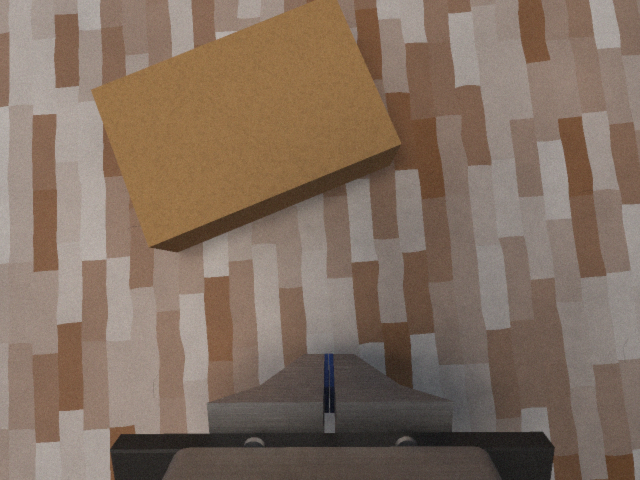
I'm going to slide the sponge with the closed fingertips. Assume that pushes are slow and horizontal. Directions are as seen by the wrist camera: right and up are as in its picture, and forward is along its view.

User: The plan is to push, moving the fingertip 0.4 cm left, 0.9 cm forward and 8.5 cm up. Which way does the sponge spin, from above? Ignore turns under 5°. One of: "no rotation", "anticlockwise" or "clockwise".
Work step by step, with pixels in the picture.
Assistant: The push goes from [328, 365] to [319, 128].
In the picture, it goes mostly up.
The center of mass is at [250, 130]. Projected to the push's height, it's at [248, 125].
The push's line passes right of the center of mass.
Pushing up, right of the center of mass, turns it counterclockwise.
Answer: anticlockwise
